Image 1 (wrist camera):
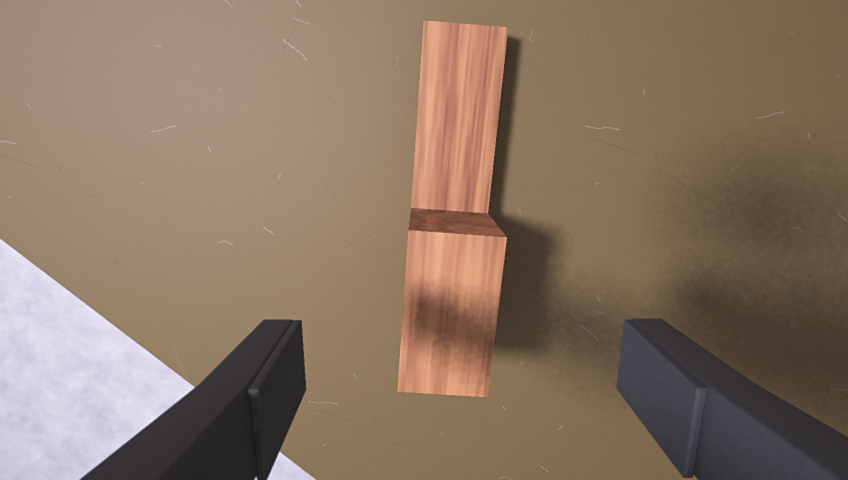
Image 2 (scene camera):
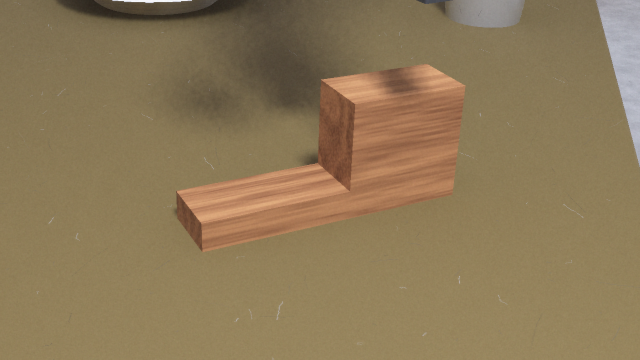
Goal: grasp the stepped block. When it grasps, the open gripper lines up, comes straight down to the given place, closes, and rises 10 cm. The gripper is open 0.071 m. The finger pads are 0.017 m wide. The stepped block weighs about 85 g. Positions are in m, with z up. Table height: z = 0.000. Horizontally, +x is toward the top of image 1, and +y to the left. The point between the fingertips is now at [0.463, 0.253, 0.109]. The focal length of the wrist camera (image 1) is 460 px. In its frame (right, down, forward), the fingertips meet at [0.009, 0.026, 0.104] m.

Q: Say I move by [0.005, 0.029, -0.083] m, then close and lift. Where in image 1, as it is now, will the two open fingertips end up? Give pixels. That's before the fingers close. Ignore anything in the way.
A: [282, 243] and [461, 242]

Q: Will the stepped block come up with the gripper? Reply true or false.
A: false

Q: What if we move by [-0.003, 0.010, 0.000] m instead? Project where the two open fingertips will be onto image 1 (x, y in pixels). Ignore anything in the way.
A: [262, 367] and [575, 366]

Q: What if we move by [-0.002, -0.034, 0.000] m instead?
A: [455, 361] and [766, 360]

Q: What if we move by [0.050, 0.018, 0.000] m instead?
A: [199, 126] and [556, 127]

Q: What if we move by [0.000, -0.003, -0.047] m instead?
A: [349, 285] and [568, 285]

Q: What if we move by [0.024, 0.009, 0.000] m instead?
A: [256, 252] and [589, 252]
